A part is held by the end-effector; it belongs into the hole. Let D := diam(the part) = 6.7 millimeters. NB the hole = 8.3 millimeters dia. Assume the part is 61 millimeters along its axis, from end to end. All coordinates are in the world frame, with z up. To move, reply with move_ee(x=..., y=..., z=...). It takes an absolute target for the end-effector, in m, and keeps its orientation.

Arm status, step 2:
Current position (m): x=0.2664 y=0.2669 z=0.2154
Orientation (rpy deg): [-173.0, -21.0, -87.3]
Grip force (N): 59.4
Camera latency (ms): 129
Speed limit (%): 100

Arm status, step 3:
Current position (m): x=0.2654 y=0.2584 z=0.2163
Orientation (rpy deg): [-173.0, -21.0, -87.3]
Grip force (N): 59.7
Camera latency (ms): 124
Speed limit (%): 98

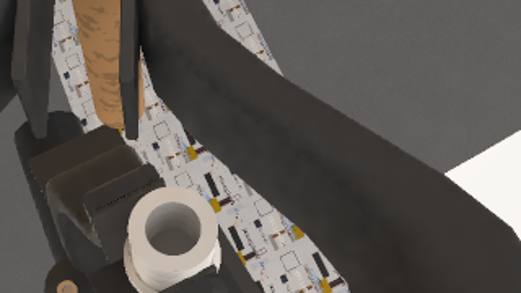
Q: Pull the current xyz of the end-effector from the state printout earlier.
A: x=0.2654 y=0.2584 z=0.2163
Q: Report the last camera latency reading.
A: 124 ms
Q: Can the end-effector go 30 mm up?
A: move_ee(x=0.2654, y=0.2584, z=0.2463)
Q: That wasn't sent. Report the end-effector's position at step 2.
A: x=0.2664 y=0.2669 z=0.2154
